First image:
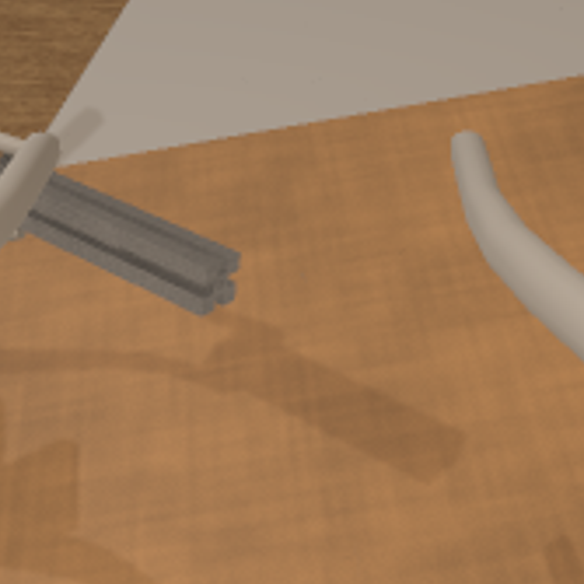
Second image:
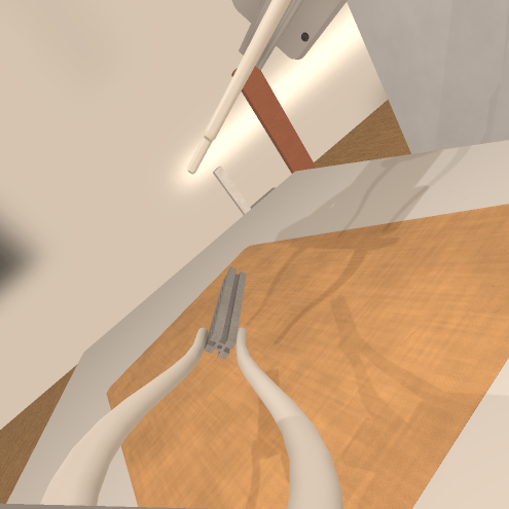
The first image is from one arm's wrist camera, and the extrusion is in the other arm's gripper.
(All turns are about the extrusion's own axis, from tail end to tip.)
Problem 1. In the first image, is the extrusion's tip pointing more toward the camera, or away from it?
Toward
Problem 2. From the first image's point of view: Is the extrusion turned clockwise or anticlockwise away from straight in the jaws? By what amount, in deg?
27° anticlockwise
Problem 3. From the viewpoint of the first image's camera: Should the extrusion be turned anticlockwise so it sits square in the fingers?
No
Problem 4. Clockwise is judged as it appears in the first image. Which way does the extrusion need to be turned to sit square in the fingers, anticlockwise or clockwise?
Clockwise
